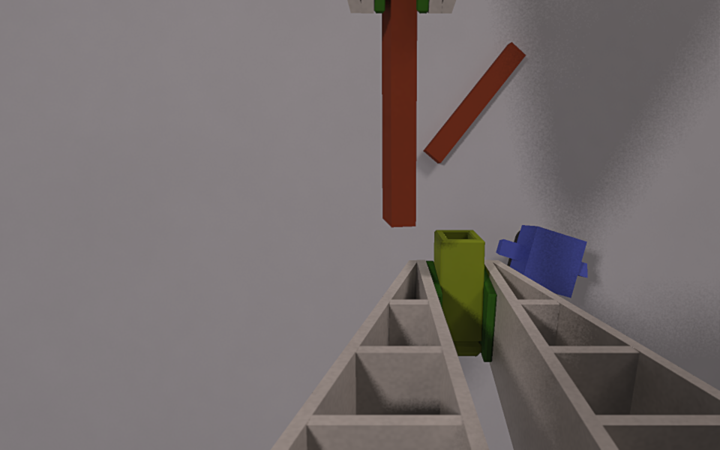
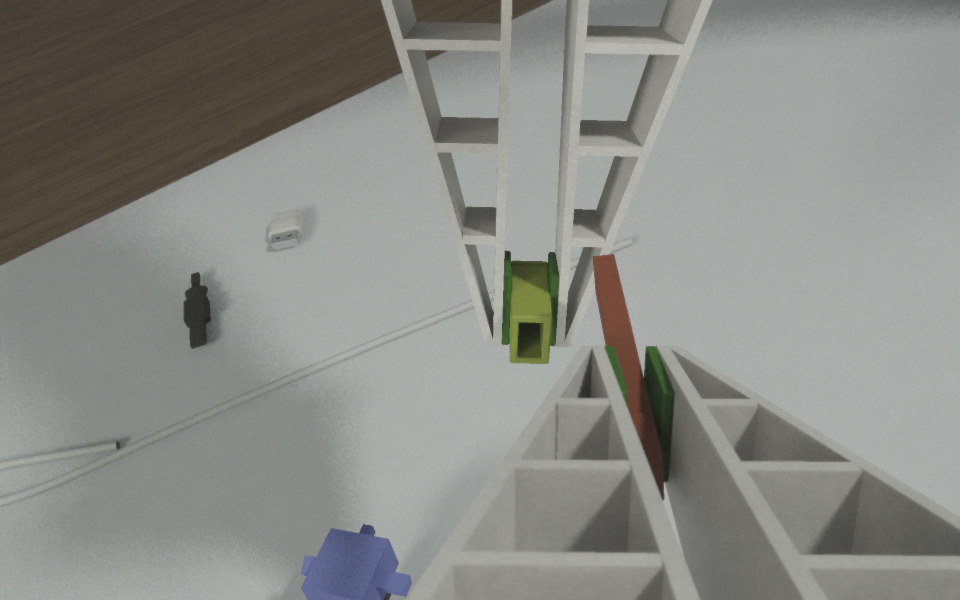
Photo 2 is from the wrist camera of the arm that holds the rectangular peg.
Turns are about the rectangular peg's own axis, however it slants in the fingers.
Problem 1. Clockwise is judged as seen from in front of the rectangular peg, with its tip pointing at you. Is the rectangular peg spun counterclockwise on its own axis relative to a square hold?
No

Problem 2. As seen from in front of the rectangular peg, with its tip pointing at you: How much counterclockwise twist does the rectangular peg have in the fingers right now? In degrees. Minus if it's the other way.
-6.9

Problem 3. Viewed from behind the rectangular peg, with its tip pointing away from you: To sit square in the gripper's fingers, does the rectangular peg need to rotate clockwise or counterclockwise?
Clockwise

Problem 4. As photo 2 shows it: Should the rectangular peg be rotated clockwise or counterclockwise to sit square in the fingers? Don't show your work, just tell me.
Clockwise
